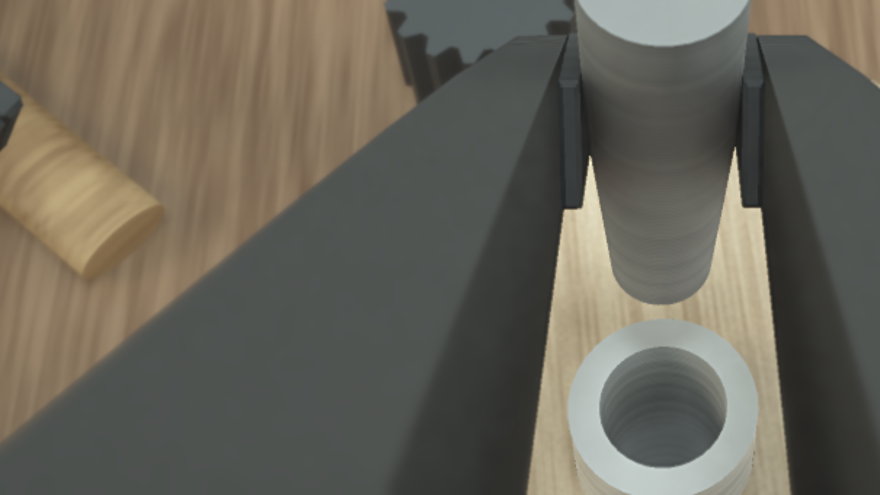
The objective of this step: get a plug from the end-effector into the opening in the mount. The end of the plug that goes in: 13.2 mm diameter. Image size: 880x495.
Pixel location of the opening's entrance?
(663, 405)

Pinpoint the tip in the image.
(661, 260)

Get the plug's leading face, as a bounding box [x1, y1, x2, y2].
[611, 217, 711, 305]

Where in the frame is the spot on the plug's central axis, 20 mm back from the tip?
(661, 151)

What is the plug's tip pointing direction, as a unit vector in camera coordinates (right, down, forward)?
[-0.04, 0.59, 0.80]

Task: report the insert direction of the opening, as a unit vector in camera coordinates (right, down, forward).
[-0.03, 0.57, 0.82]

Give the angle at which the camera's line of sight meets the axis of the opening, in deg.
22

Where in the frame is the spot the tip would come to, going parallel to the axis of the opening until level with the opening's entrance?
(662, 325)

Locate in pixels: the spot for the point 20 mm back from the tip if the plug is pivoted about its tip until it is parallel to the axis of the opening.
(658, 157)

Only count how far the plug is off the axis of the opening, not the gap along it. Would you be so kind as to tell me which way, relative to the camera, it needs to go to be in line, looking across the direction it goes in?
Toward the camera

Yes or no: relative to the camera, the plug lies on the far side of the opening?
Yes

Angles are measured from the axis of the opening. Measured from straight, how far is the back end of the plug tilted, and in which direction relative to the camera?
2°, away from the camera

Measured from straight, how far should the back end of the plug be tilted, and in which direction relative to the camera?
2°, toward the camera

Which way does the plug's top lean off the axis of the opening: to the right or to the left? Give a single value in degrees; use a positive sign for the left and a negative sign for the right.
-1

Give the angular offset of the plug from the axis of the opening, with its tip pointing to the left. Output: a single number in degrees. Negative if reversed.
1
